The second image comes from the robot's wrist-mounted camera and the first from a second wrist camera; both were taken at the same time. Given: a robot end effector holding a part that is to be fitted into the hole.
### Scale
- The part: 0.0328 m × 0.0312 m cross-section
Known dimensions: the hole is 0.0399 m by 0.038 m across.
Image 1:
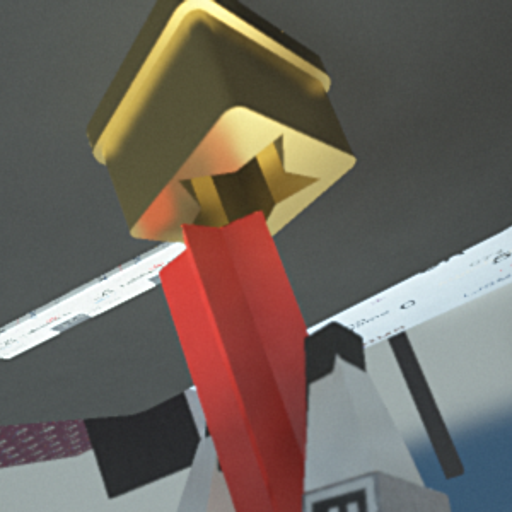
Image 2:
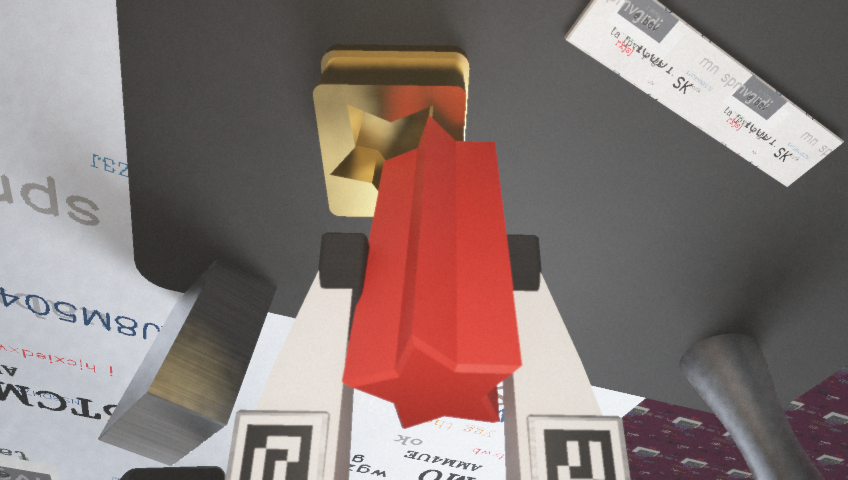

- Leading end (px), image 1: [216, 246]
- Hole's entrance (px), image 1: [245, 197]
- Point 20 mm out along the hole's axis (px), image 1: [273, 268]
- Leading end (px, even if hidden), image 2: [442, 164]
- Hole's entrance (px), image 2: [392, 157]
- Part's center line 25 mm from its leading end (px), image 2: [440, 218]
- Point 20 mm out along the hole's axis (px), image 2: [386, 194]
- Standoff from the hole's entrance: 4.3 mm
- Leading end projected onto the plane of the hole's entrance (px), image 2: [442, 157]
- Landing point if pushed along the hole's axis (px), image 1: [211, 232]
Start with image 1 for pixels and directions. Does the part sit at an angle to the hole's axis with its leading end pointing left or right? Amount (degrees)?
1.0° right
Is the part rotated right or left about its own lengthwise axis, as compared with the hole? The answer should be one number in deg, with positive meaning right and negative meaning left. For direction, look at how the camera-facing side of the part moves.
22.2
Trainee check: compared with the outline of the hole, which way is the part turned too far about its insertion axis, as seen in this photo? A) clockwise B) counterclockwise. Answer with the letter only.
A
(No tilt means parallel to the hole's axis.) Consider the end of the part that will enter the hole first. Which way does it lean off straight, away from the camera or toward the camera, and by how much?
Away from the camera, 3.7°
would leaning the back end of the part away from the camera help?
yes
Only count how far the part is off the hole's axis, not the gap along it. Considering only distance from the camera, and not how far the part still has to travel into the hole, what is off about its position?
It is too far from the camera
